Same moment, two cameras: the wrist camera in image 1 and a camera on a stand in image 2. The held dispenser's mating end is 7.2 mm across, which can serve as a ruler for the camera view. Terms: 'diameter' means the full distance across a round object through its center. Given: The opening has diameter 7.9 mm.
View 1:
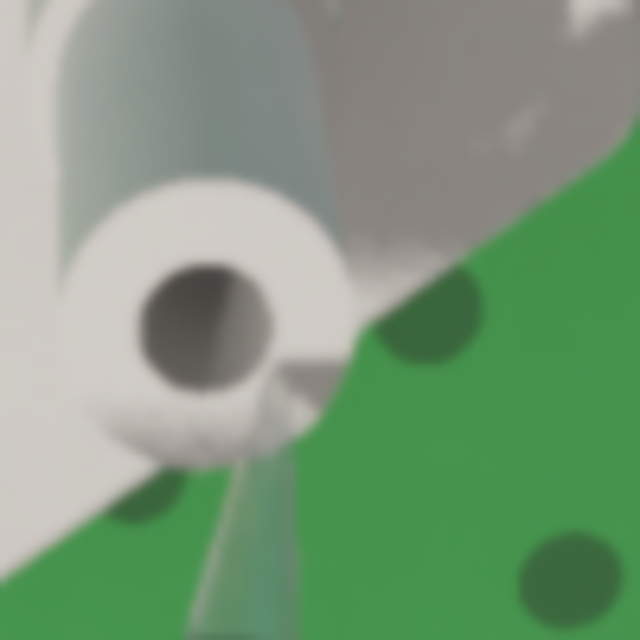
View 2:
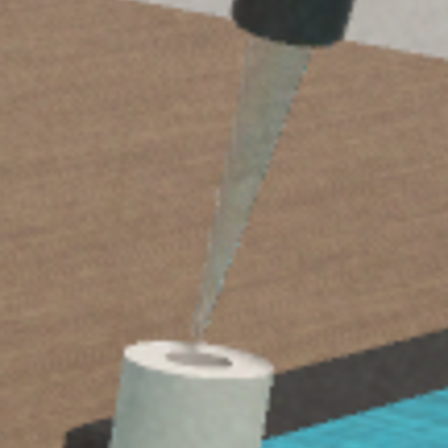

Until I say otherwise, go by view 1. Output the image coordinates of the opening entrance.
(205, 329)

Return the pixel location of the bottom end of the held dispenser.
(277, 381)

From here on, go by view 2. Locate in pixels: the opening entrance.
(198, 359)

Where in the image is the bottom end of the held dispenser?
(195, 337)

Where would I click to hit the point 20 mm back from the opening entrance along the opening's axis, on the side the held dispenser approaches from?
(225, 191)

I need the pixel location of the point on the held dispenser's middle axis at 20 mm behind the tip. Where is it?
(242, 175)

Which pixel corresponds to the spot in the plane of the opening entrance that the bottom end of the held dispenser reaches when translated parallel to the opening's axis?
(193, 350)

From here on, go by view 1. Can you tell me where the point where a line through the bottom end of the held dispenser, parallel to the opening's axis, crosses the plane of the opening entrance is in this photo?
(275, 370)

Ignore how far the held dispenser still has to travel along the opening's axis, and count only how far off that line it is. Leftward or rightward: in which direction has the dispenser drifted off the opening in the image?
Rightward

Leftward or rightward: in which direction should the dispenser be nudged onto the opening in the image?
Leftward

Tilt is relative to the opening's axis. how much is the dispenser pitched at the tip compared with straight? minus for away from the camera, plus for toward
+3°

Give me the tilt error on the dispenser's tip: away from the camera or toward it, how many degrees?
Toward the camera, 3°

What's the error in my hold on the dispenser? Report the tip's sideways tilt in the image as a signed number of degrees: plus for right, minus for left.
7°

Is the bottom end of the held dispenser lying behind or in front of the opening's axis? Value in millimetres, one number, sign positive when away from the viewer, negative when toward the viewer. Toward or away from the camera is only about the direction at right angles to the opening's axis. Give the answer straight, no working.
2.9

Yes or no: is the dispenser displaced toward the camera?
No

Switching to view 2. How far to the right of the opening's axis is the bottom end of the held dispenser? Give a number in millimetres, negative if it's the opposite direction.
-0.7

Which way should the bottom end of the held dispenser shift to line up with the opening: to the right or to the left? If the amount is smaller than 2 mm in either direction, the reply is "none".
none
